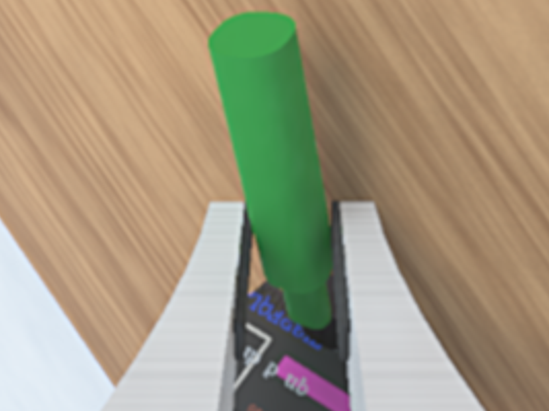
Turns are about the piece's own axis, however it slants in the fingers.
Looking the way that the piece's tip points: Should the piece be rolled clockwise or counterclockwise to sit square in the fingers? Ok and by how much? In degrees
23° counterclockwise
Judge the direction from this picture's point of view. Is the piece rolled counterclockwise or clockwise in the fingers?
Clockwise
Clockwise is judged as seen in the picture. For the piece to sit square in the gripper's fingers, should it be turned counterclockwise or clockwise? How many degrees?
23° counterclockwise
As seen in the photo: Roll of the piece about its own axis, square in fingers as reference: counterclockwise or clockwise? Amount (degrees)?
23° clockwise
